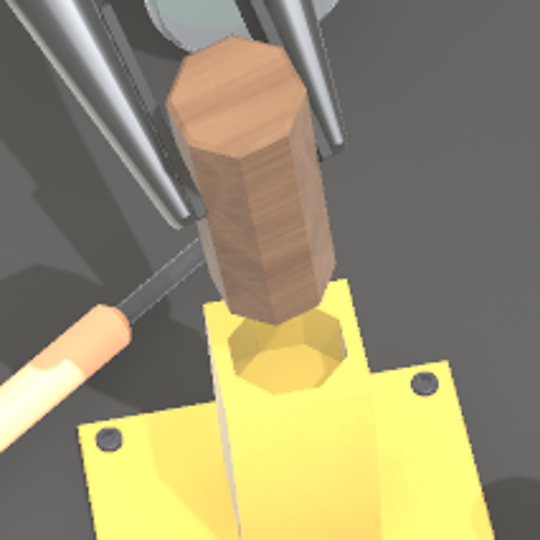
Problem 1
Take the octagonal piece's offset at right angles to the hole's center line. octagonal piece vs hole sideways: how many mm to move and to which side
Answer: 1 mm, right
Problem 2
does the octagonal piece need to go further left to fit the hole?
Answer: no
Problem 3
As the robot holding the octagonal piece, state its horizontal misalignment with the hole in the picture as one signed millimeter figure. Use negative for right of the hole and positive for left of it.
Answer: +1 mm
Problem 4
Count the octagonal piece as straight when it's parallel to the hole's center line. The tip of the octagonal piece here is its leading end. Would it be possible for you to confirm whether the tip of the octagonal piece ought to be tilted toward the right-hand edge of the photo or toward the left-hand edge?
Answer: It ought to be tilted toward the left-hand edge.
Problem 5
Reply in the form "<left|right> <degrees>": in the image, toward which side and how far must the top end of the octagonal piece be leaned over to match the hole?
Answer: right 3
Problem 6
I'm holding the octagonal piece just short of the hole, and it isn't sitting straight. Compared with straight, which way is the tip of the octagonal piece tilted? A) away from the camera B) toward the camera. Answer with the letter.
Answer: A
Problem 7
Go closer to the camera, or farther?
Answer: Closer.
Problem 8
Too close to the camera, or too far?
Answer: Too far.
